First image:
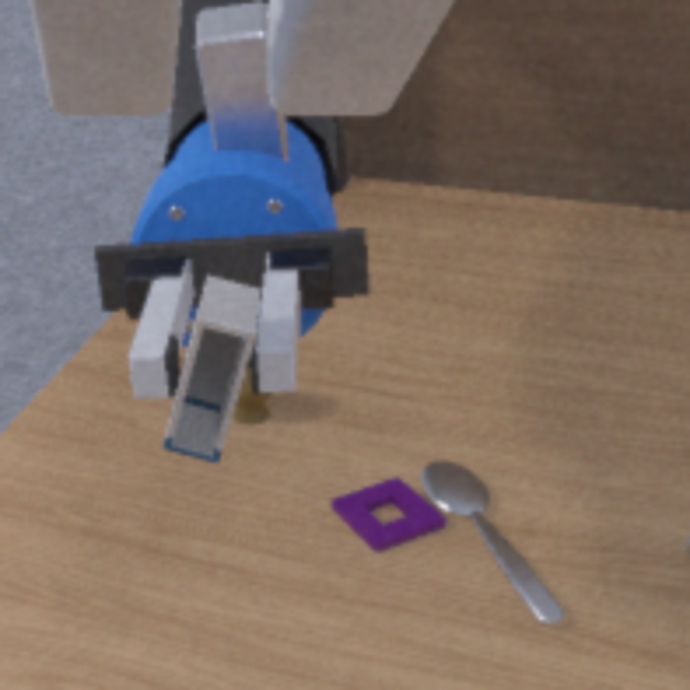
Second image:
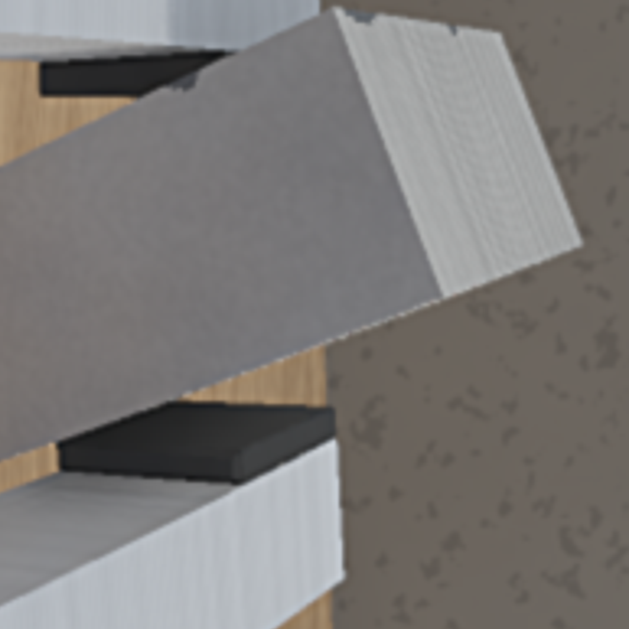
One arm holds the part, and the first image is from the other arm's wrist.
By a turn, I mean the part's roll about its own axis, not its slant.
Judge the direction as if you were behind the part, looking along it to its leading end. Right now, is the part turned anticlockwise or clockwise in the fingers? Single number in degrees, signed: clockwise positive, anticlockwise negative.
-20
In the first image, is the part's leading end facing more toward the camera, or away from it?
Toward
